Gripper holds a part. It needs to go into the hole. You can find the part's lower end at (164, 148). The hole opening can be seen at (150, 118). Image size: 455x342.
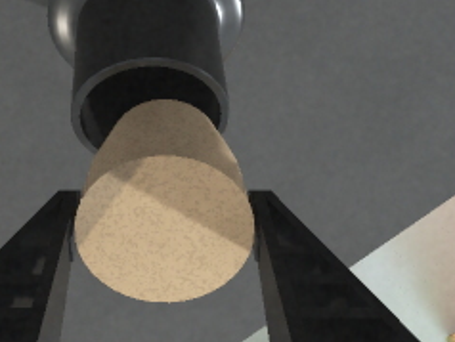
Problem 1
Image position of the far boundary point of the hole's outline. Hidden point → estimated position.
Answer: (153, 164)
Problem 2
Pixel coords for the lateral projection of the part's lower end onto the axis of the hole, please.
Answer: (151, 137)
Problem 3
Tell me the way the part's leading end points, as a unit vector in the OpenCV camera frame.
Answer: [0.00, -0.43, 0.90]
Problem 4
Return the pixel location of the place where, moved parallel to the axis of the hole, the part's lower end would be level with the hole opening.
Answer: (163, 130)
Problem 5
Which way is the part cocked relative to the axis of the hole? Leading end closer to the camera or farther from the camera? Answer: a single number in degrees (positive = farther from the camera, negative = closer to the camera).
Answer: 18
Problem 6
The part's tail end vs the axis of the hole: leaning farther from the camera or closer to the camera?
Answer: Closer
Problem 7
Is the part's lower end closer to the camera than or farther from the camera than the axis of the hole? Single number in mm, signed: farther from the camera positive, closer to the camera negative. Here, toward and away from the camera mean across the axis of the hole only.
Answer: 4.1
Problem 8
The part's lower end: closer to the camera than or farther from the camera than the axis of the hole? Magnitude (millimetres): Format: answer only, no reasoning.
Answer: 4.1 mm farther
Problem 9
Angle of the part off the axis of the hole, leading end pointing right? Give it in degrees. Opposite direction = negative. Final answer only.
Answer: 2
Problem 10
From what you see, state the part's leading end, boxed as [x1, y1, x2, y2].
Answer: [109, 99, 219, 194]
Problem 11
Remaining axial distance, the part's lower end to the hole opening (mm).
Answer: 5.7 mm
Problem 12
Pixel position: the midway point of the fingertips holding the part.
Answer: (164, 202)
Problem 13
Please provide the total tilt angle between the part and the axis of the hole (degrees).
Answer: 18
